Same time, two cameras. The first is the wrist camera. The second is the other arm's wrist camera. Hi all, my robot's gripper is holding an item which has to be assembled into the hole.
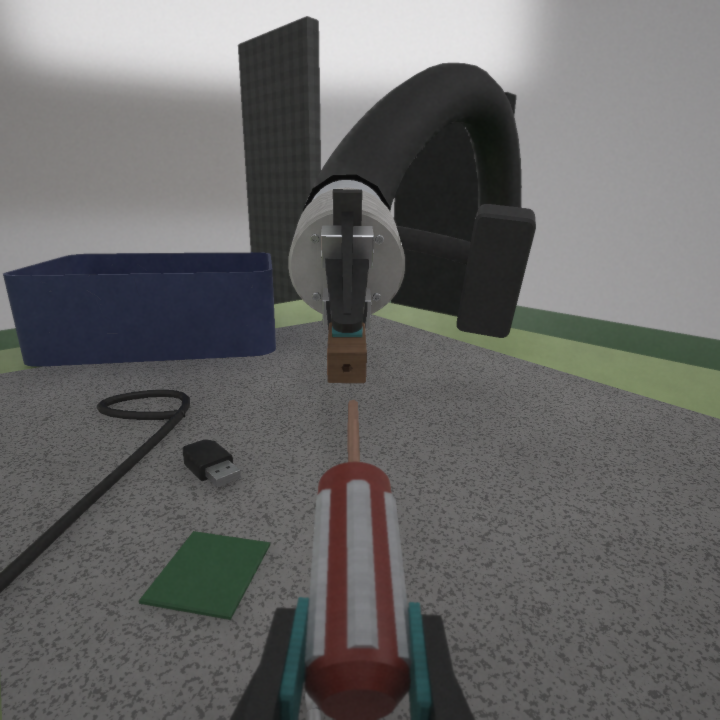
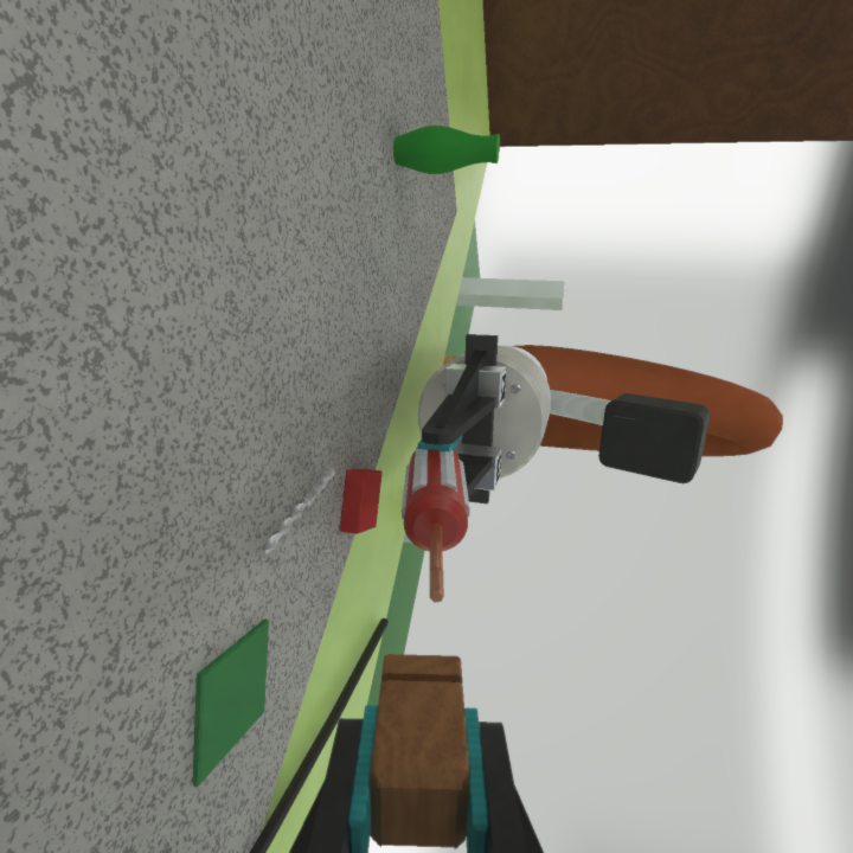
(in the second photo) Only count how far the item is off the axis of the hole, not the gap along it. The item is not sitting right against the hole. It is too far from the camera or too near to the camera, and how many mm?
Too near to the camera, by 2 mm.
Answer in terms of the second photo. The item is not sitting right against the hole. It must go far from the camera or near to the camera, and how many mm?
Far from the camera, by 2 mm.
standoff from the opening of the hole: 25 mm
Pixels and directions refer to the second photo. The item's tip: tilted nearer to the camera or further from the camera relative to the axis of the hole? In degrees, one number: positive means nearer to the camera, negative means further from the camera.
0.0
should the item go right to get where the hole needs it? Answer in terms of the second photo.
no
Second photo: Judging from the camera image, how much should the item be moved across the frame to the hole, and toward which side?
3 mm toward the left
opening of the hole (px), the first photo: x=346, y=368
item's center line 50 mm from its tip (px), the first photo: x=355, y=533
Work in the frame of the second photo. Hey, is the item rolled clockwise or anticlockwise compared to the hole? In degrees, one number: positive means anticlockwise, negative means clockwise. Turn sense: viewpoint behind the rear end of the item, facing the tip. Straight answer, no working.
18.0
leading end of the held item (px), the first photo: x=352, y=403
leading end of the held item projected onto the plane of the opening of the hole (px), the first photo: x=352, y=361
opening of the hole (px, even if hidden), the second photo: x=421, y=686
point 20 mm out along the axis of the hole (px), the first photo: x=346, y=400
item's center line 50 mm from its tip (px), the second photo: x=435, y=502
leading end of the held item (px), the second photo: x=436, y=597
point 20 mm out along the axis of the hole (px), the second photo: x=423, y=618
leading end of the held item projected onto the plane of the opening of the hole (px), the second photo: x=438, y=678
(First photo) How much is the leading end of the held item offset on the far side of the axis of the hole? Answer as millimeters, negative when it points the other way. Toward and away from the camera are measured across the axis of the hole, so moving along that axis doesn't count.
-3
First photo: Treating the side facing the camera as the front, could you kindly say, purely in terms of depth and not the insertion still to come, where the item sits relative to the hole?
In front of it
